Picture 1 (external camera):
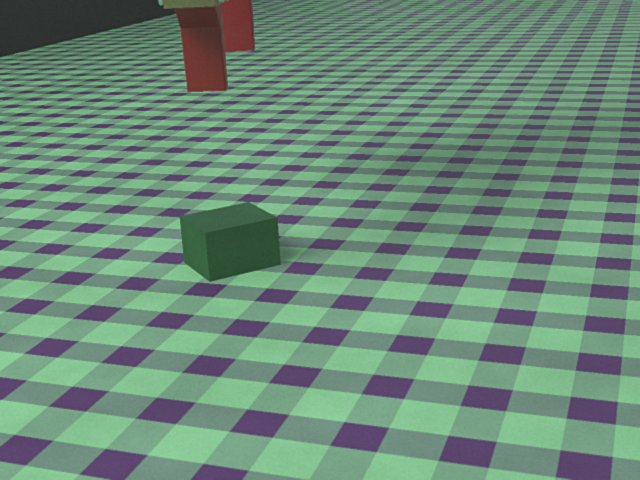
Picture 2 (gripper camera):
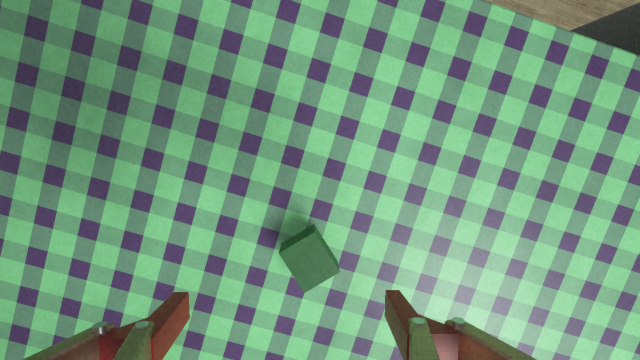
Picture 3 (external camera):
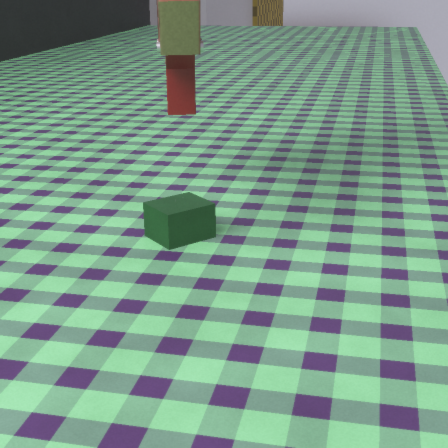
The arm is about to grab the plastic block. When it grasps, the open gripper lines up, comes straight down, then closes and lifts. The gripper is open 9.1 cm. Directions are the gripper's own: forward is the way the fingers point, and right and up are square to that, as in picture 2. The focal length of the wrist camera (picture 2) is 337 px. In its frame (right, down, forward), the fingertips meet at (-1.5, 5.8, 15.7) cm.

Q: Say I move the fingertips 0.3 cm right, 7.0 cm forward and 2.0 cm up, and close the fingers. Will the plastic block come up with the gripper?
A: No

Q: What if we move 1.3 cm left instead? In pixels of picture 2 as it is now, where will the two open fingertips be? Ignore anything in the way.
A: (160, 305) and (357, 303)

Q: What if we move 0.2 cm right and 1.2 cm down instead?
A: (194, 329) and (388, 327)

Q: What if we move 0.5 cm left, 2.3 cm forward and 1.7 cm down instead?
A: (197, 313) and (366, 312)
